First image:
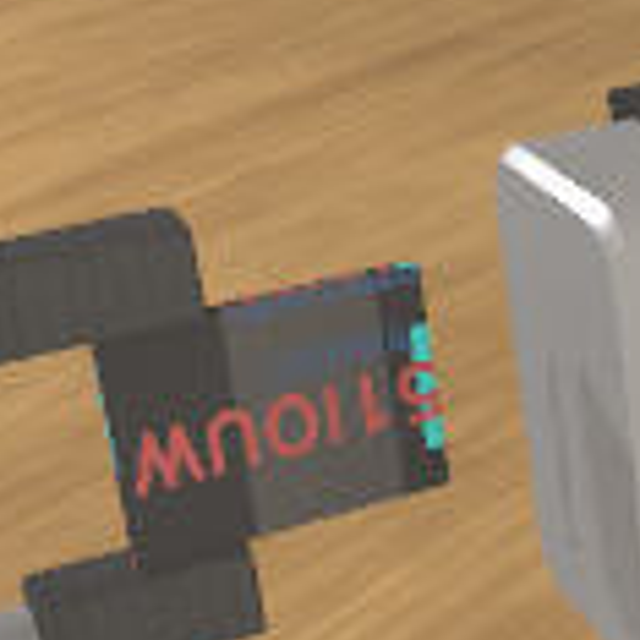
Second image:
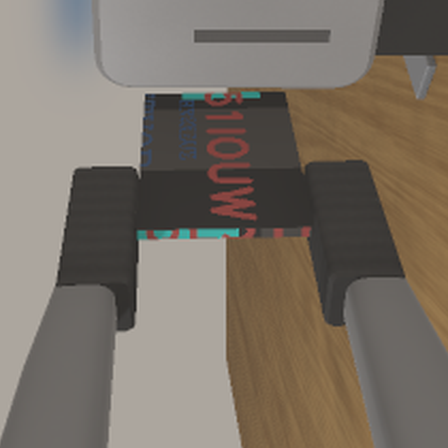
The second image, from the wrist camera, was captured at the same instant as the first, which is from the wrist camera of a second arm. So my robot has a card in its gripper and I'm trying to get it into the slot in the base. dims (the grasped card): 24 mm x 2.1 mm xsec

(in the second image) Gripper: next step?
Tilt the card's rear end 2° further from the camera, pivoting on its leading end. Shift the card 10 mm to the right and 4 mm nearer to the camera. Then guide it straight in.
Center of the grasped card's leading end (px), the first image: [431, 372]
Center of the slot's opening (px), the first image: [559, 443]
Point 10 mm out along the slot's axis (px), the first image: [467, 469]
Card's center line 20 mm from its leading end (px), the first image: [237, 422]
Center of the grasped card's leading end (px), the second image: [214, 97]
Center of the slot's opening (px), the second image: [262, 36]
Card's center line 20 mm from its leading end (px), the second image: [220, 174]
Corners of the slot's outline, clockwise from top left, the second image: [194, 29], [330, 30], [329, 42], [194, 42]
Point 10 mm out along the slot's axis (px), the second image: [268, 68]
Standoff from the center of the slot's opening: 11 mm
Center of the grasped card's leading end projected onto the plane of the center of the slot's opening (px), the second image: [211, 61]
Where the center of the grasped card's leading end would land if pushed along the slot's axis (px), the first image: [530, 347]
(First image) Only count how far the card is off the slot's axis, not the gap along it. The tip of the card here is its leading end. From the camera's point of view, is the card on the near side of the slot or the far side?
The far side.
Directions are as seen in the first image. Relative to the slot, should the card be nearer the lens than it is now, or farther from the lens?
Nearer
